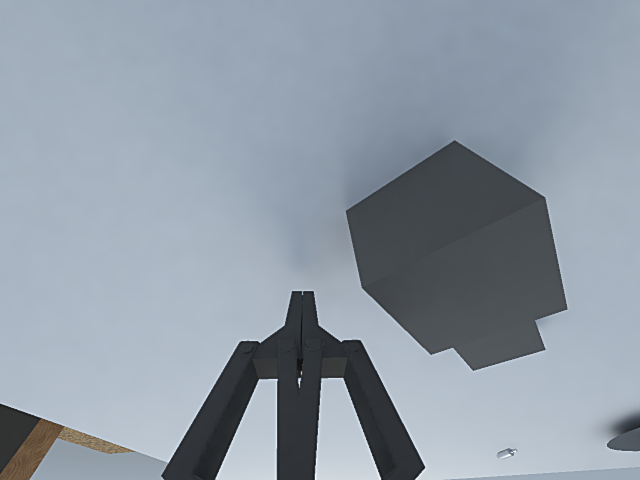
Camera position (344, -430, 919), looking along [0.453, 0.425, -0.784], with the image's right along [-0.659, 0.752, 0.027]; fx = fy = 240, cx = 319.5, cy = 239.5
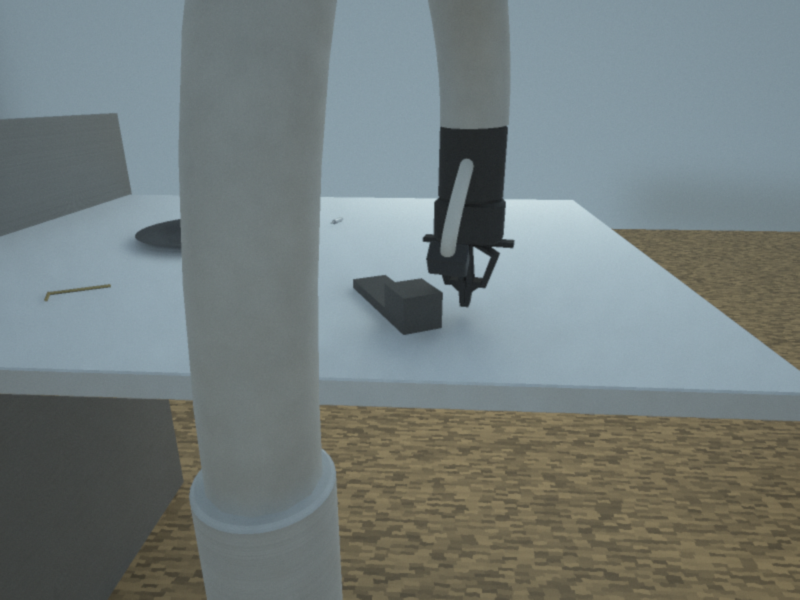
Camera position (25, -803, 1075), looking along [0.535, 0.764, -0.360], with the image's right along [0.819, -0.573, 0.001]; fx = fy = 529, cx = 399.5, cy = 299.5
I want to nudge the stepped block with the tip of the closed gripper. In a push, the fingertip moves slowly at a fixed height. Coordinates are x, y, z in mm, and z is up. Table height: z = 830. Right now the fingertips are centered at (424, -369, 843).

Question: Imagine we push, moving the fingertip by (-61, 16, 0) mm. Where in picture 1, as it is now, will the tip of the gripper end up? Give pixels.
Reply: (424, 248)

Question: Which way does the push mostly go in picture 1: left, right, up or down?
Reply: right

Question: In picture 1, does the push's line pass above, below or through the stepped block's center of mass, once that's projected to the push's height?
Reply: Above it

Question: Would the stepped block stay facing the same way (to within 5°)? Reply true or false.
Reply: false

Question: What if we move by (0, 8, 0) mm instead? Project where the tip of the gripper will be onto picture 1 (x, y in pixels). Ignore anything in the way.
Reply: (315, 309)
